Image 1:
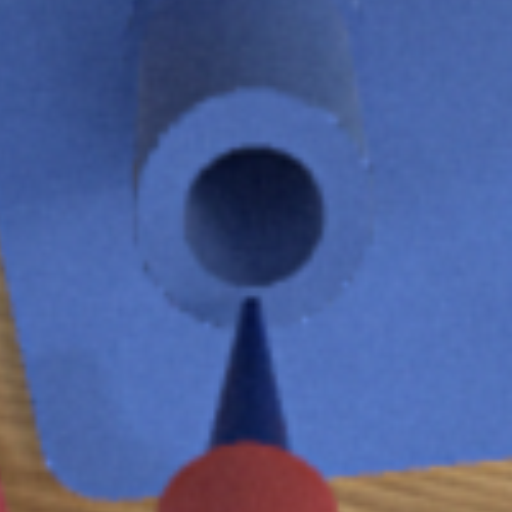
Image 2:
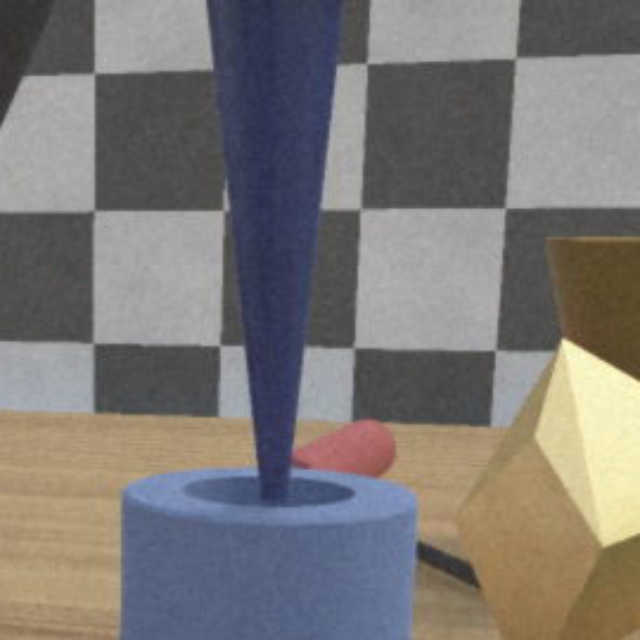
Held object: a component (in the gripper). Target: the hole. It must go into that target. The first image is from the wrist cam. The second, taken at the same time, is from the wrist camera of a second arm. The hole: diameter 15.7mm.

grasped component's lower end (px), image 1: (251, 305)
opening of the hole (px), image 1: (253, 218)
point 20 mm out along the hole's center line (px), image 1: (258, 306)
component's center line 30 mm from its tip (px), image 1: (248, 454)
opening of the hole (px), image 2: (268, 490)
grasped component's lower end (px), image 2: (274, 498)
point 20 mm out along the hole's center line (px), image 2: (275, 266)
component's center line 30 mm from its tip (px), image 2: (275, 129)
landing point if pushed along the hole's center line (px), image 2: (273, 510)
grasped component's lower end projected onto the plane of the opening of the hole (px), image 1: (251, 301)
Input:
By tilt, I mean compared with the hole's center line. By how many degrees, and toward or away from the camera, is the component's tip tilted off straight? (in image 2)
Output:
2 degrees, away from the camera.
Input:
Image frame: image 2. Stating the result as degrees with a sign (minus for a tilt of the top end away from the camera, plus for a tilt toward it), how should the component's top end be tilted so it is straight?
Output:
-2°
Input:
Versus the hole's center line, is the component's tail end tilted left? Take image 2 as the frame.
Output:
yes
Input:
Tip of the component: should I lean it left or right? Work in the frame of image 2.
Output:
Left.
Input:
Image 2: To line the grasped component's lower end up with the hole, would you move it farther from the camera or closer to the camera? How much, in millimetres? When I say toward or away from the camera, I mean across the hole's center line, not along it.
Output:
farther, 9.4 mm
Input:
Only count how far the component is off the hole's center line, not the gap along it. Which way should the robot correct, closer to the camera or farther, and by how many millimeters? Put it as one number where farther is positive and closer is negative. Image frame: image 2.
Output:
+9.4 mm
